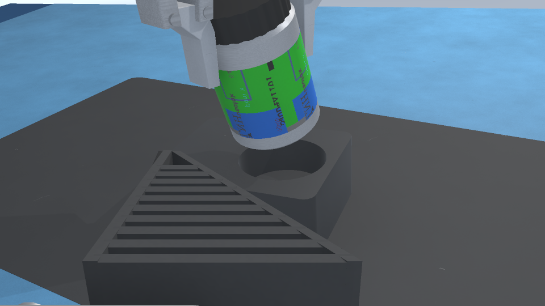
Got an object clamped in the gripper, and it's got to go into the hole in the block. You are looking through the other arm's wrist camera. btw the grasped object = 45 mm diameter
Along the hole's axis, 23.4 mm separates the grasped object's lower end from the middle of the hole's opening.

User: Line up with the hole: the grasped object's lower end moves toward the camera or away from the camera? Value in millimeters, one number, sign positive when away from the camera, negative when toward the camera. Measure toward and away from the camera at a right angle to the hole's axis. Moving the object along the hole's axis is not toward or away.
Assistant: 5.4
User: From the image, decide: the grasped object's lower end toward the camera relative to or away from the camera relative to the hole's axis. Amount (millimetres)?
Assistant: 5.4 mm toward
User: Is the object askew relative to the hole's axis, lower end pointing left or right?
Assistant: right
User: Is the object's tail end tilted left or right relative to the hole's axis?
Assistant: left
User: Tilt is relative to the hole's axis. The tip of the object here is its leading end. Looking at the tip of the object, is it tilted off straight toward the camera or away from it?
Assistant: Away
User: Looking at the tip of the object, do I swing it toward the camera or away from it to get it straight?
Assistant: Toward
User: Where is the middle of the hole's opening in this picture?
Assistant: (282, 158)
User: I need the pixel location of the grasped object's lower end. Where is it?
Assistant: (276, 122)
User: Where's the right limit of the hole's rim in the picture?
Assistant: (326, 155)
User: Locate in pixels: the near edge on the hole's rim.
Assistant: (283, 180)
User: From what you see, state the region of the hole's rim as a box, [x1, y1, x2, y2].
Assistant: [238, 138, 326, 180]
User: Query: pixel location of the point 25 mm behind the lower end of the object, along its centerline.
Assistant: (263, 81)
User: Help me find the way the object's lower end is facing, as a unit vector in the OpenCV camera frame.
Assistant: [0.25, 0.73, 0.63]
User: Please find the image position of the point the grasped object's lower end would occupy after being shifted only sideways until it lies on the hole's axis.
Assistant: (279, 117)
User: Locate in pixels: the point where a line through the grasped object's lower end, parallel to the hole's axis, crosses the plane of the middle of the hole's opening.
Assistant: (278, 163)
